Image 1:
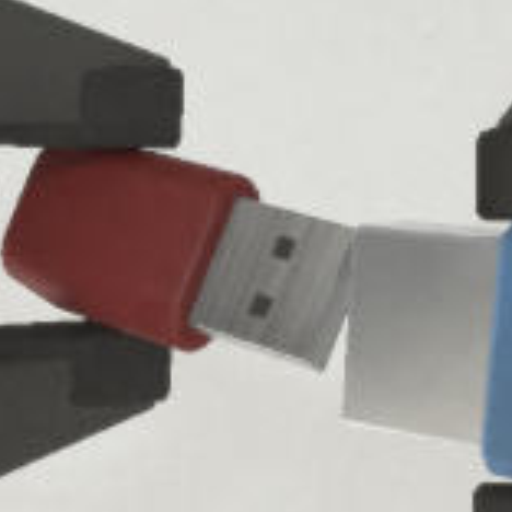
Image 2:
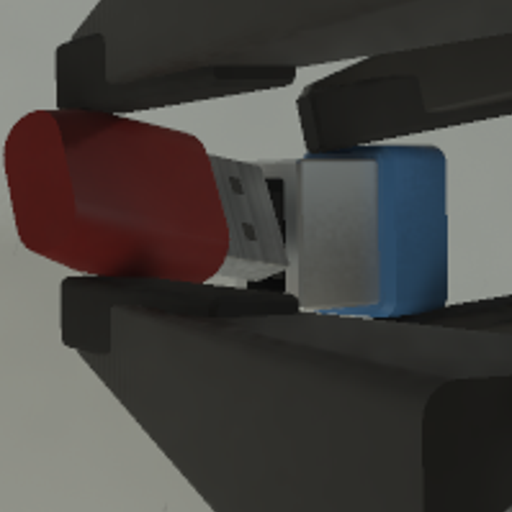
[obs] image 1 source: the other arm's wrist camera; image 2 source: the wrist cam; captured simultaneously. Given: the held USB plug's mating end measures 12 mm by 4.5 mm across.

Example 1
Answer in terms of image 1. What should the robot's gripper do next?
Swing the held USB plug's rear end 8 degrees toward the bottom of the picture and 5 degrees further from the camera, pivoting on its tip. Turn it 23 degrees clockwise, as seen from its rear end. Shift the held USB plug 1.2 mm toward the bottom of the picture and 1.5 mm further from the camera. Then slide it straight in.
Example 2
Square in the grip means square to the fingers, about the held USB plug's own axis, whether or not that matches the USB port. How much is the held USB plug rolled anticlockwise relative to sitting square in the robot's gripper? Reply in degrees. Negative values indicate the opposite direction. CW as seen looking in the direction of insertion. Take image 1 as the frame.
23
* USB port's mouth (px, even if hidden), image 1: (372, 320)
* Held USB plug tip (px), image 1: (340, 302)
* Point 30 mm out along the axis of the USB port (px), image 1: (97, 280)
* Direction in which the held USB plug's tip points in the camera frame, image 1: [0.80, 0.29, -0.53]
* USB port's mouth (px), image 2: (265, 235)
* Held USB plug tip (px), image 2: (259, 223)
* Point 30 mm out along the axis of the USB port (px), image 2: (55, 246)
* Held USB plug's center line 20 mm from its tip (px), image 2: (131, 198)
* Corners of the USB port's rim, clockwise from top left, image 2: (244, 178), (284, 177), (286, 293), (246, 291)
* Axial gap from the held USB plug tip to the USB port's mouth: 2.4 mm
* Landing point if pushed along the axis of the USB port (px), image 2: (274, 222)
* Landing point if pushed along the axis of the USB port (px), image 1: (366, 305)
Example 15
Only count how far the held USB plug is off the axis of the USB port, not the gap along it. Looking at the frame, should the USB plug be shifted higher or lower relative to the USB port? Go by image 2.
Lower
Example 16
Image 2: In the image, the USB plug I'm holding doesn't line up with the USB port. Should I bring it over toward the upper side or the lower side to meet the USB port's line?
lower
